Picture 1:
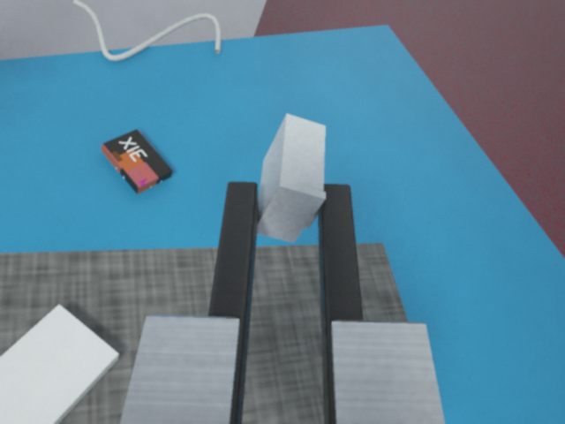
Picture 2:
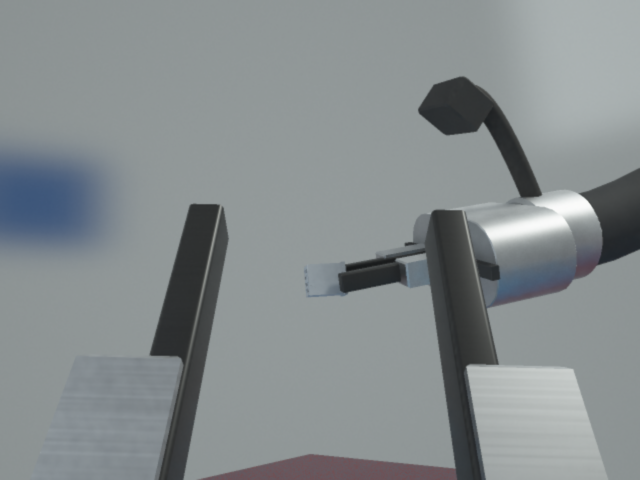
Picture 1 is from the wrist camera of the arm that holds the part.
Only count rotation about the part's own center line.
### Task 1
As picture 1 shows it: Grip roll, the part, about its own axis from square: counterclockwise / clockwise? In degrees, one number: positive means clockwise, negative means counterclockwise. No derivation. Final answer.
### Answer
19
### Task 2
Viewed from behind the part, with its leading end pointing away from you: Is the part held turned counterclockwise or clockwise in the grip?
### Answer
clockwise
